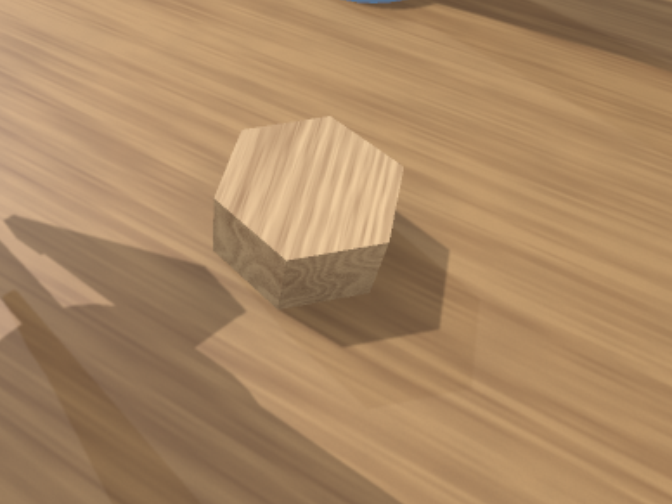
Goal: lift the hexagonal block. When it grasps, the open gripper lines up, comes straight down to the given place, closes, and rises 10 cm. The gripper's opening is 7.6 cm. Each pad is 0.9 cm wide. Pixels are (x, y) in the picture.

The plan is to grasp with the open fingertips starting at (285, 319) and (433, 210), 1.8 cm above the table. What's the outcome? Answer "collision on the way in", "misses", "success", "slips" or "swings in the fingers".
slips
